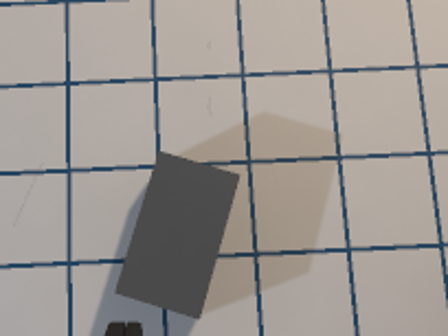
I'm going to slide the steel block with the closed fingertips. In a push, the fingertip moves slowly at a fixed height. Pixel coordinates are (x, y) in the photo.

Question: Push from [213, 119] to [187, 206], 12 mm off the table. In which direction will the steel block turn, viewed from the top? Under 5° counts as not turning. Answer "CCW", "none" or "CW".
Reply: none
